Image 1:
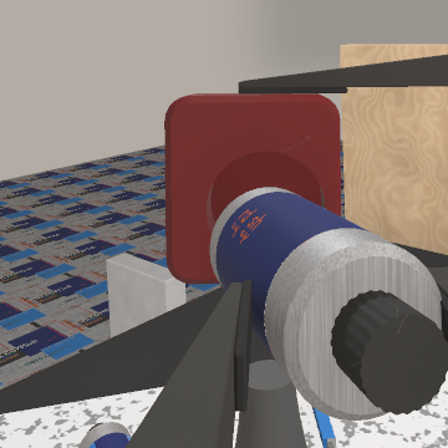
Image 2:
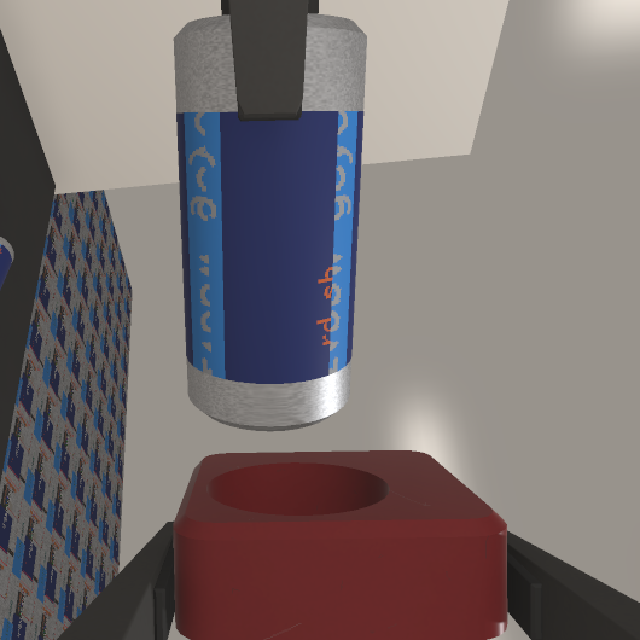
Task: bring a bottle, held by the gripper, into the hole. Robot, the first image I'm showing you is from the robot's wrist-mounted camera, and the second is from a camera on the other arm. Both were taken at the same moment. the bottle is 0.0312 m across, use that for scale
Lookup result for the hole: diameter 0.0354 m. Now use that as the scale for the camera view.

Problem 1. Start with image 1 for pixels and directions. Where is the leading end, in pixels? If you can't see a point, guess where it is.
x=264, y=243

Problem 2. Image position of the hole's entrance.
x=265, y=210

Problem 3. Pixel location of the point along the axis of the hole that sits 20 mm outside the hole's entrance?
x=265, y=226

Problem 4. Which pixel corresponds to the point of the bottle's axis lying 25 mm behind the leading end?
x=294, y=269

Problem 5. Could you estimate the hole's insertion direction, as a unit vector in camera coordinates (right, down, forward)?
[-0.02, -0.01, 1.00]

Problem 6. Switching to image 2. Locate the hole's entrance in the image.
x=296, y=485

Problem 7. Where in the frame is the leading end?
x=268, y=398

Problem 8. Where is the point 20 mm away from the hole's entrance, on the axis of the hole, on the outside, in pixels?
x=295, y=383

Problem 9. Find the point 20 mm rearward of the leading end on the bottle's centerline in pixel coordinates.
x=268, y=299

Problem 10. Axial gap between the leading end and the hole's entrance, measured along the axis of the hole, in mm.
17.2 mm

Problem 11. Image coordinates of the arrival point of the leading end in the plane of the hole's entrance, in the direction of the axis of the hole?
x=270, y=485

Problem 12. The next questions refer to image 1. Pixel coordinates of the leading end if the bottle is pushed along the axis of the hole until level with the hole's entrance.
x=265, y=228

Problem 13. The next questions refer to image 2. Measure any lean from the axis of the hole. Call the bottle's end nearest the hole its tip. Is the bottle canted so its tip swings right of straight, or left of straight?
Left

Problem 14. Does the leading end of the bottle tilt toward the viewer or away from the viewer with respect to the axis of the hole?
away

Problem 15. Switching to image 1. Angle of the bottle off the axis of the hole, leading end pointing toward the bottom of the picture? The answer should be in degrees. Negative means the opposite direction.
1

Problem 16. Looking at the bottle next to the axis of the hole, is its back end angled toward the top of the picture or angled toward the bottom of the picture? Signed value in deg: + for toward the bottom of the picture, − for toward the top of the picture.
-1
